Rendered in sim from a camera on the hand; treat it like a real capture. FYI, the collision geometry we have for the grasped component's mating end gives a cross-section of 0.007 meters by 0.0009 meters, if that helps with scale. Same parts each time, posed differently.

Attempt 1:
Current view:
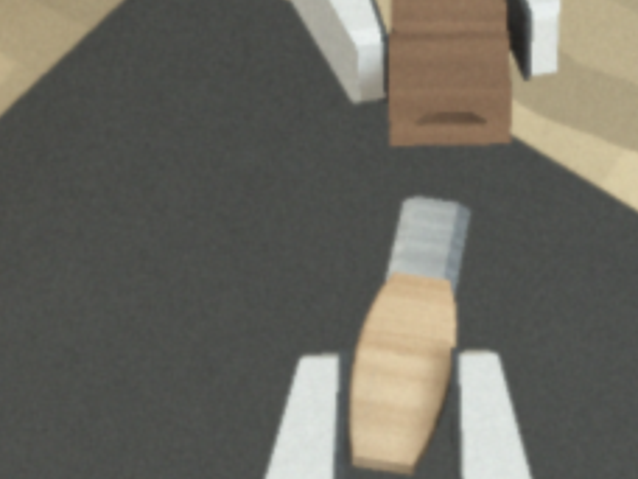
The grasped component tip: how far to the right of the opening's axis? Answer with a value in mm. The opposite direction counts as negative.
-2
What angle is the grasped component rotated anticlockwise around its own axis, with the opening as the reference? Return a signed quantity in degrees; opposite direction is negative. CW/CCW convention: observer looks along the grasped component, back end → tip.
-4
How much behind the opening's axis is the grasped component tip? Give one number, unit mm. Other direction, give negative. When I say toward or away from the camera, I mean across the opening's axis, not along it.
0
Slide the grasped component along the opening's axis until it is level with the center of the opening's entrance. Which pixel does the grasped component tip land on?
(436, 118)

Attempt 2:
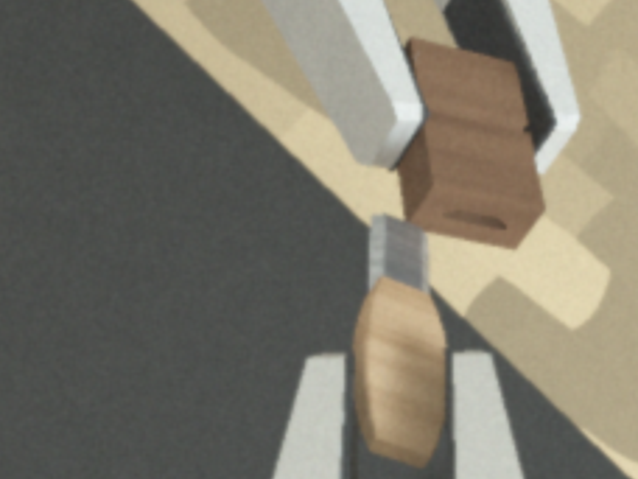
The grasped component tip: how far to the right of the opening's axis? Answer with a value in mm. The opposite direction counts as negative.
-8
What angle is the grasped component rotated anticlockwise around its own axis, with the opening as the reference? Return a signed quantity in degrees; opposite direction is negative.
-5
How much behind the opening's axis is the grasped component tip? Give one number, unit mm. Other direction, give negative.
-2
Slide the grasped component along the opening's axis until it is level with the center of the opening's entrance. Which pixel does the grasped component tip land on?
(401, 218)

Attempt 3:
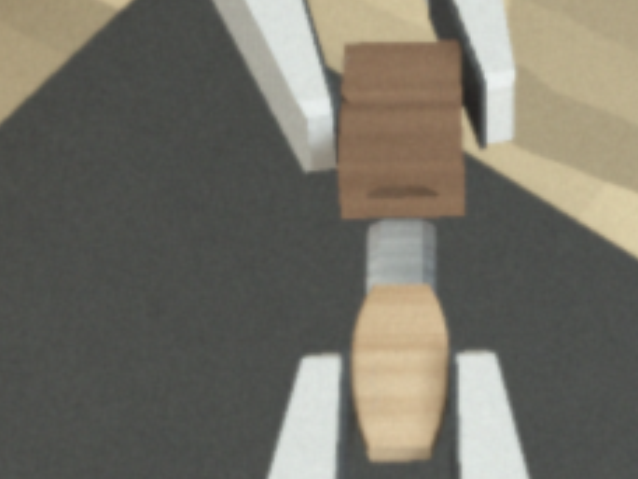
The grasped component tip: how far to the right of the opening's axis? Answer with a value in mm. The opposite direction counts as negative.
0
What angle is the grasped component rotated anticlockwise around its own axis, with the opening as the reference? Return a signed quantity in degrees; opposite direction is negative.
0
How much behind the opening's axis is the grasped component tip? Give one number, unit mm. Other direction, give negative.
0
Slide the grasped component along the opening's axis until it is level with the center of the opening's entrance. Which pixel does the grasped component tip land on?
(401, 192)

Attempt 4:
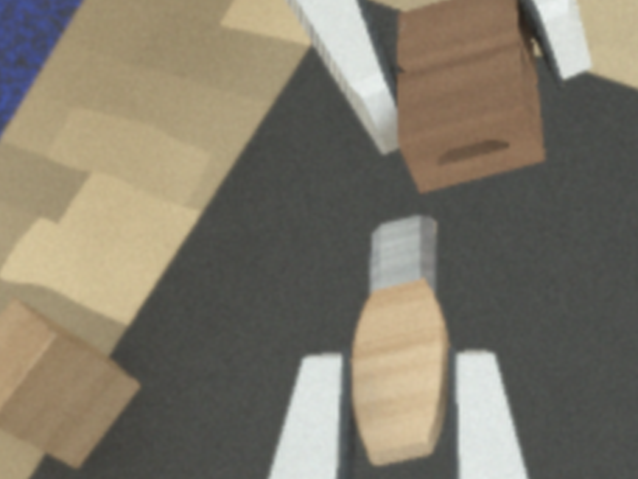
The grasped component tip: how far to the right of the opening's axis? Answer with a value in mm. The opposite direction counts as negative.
-7
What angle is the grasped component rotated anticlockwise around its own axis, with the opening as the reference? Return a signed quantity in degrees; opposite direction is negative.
-1
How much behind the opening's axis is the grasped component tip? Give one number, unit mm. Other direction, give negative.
10
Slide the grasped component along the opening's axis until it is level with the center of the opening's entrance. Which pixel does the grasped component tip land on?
(401, 222)

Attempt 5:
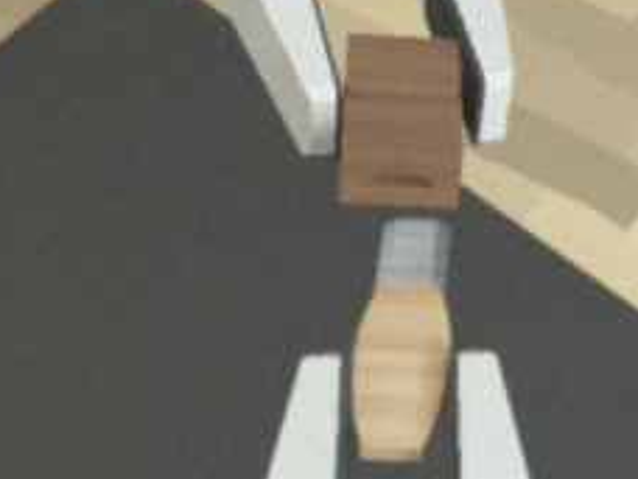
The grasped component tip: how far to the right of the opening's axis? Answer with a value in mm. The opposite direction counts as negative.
2
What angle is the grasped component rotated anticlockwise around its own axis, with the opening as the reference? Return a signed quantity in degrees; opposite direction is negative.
5
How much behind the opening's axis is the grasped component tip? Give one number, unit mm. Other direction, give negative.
-3
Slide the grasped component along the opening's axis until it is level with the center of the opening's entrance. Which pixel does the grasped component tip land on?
(416, 161)

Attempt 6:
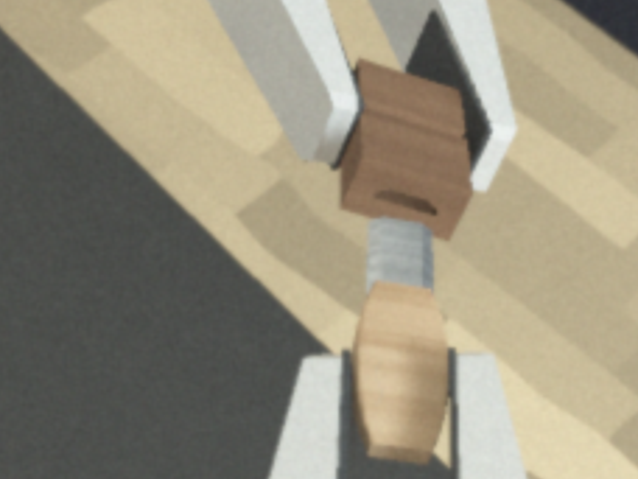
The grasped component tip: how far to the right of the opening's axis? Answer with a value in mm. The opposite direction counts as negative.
-1
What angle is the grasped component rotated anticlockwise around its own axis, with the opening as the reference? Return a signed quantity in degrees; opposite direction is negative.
9
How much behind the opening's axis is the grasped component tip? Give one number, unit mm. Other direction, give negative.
-5
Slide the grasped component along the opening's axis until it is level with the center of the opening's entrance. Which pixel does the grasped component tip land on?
(397, 167)

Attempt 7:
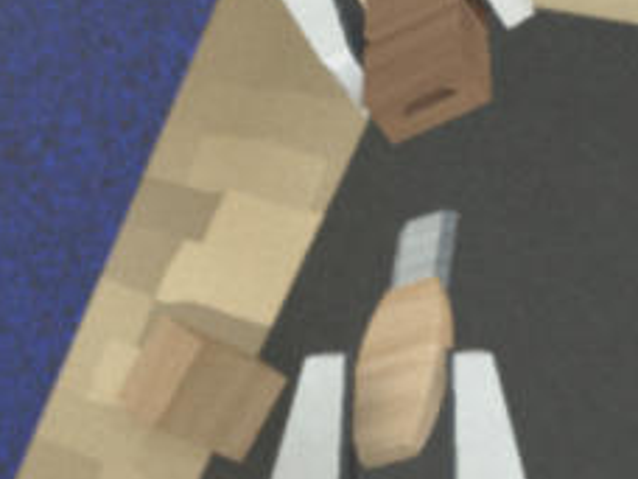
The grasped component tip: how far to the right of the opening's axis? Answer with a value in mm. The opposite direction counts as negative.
0
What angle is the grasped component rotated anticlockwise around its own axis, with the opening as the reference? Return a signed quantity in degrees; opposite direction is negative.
0
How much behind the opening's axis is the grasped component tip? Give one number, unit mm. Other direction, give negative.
-3
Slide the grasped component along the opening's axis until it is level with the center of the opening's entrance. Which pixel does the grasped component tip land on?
(426, 84)

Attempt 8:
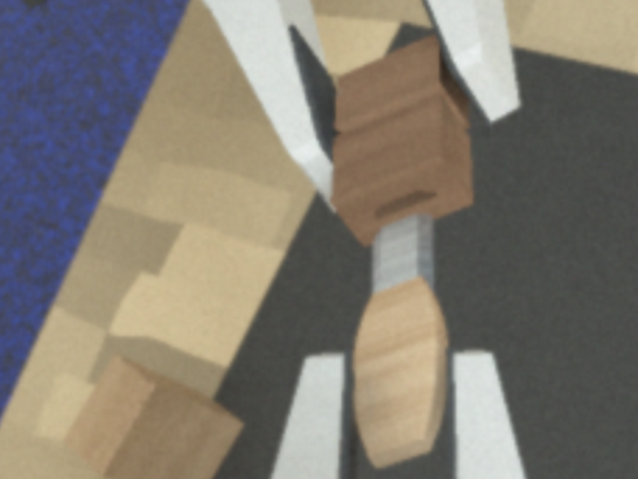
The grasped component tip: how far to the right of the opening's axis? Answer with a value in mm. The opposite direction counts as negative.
0
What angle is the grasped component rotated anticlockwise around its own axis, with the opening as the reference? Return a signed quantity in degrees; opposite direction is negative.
0
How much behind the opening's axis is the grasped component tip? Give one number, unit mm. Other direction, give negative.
0
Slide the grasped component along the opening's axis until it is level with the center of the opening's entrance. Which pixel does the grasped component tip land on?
(401, 203)
